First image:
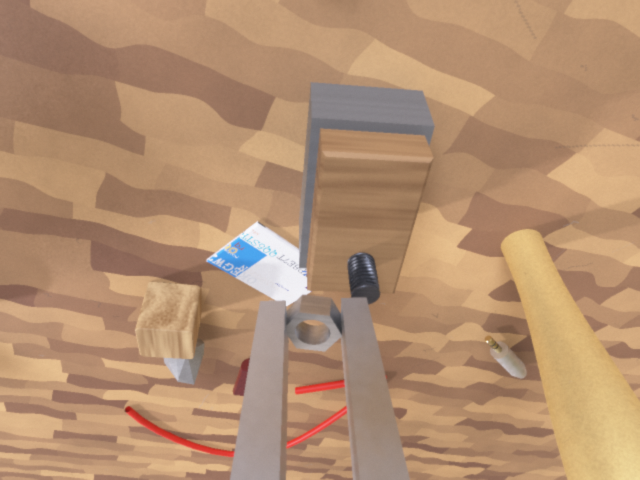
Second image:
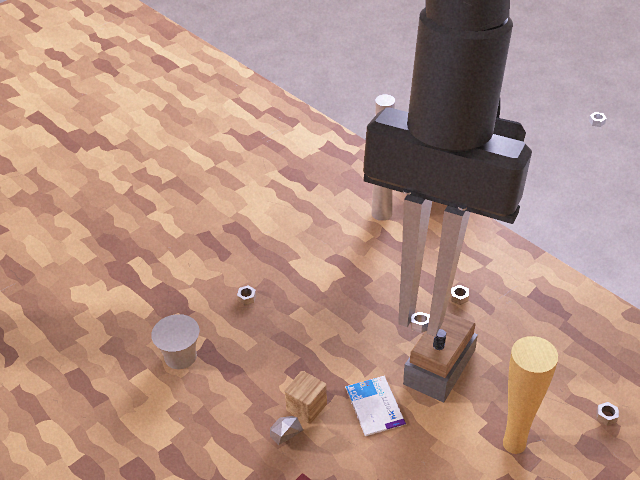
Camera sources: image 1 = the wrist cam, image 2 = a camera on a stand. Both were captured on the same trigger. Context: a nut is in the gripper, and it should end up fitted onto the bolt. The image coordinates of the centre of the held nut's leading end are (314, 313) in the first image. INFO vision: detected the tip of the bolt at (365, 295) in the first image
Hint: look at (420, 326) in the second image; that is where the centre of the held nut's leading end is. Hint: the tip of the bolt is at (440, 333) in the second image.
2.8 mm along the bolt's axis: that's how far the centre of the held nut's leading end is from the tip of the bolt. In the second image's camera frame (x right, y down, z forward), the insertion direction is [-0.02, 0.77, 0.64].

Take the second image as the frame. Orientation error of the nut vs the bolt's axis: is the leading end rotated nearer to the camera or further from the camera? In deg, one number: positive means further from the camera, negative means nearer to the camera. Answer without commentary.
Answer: -8
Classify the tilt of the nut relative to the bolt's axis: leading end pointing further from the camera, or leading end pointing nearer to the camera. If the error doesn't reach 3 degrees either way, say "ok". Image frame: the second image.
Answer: Nearer
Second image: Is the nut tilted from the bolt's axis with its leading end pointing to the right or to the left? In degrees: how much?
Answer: Right, 5 degrees
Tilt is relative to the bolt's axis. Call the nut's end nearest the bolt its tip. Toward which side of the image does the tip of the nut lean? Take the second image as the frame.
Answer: Right
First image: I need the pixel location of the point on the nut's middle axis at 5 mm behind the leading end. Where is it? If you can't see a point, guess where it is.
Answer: (313, 327)
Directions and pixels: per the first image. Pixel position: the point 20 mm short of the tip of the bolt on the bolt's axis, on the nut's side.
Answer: (375, 361)
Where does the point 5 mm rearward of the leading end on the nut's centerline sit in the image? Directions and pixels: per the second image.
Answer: (420, 320)
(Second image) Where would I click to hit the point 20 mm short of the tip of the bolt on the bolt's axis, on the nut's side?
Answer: (444, 311)
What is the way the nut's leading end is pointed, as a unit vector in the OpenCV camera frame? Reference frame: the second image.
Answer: [0.03, 0.85, 0.52]
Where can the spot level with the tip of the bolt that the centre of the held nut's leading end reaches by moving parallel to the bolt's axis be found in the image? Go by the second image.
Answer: (420, 329)
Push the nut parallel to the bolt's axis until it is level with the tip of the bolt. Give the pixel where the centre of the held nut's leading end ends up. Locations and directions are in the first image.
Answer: (314, 305)
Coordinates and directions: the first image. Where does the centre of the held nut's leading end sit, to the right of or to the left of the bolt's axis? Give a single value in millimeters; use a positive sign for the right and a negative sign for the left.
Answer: -13.7
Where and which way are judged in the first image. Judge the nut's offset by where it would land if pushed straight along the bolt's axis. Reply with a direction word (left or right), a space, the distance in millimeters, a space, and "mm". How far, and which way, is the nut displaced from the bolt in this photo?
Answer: left 13.7 mm
